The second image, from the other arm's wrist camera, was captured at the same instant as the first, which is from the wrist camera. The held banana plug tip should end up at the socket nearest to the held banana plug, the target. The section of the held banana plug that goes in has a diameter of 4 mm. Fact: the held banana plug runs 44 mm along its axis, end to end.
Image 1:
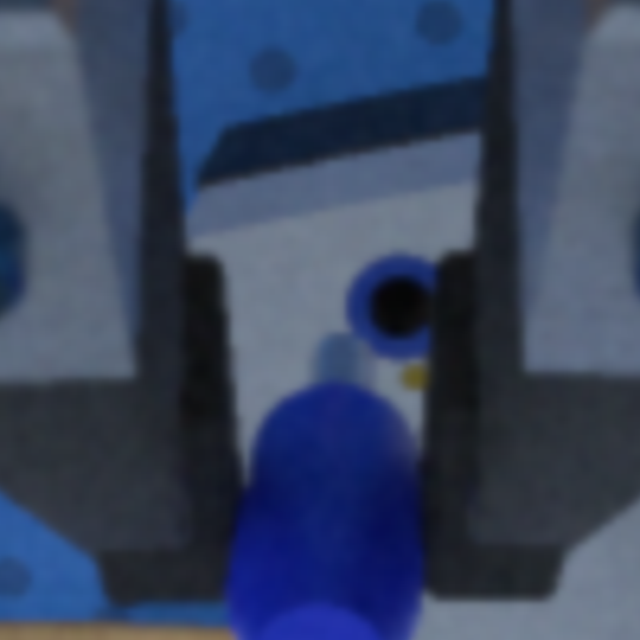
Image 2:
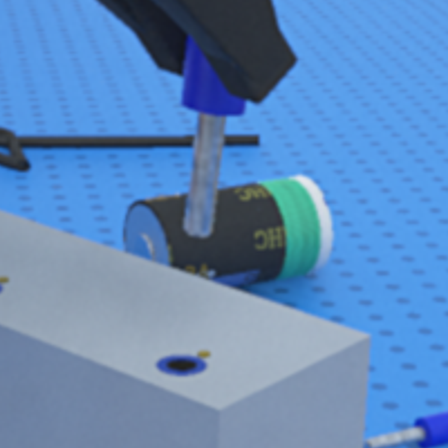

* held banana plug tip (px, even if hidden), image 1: (341, 360)
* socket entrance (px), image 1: (400, 307)
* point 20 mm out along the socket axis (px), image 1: (410, 360)
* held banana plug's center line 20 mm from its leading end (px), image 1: (333, 473)
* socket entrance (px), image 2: (181, 365)
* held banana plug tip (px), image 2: (197, 233)
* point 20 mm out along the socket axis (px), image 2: (182, 239)
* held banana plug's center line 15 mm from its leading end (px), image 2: (210, 129)
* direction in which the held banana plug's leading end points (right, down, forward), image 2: [-0.16, 0.89, 0.42]
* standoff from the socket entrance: 22 mm
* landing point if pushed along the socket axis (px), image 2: (196, 375)
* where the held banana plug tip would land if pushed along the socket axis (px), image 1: (340, 302)
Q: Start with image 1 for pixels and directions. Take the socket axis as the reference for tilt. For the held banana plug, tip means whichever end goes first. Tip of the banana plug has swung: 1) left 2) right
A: 2
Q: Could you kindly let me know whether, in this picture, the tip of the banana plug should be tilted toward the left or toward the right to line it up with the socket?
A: The tip should be tilted toward the left.
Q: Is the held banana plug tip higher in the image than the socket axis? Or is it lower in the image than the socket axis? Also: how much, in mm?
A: 0 mm
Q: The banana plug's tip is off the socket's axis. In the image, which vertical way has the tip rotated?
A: Up
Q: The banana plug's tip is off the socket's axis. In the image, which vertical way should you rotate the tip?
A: Down
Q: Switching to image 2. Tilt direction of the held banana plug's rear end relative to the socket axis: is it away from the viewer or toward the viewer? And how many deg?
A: 3 degrees away
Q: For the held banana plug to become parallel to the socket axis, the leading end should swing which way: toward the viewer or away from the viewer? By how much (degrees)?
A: 3 degrees away
